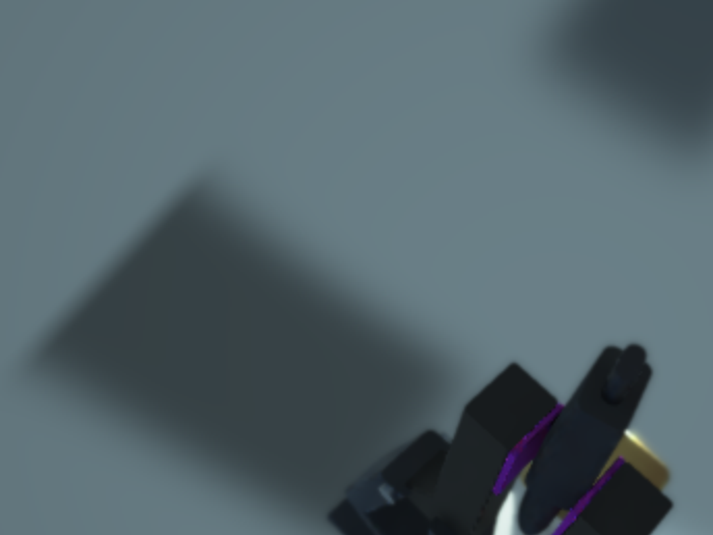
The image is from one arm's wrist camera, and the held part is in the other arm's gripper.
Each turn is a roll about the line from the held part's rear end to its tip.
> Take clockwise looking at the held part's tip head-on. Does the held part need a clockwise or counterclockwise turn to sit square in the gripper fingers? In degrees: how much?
16° clockwise
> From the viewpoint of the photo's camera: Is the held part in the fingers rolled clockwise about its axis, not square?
no
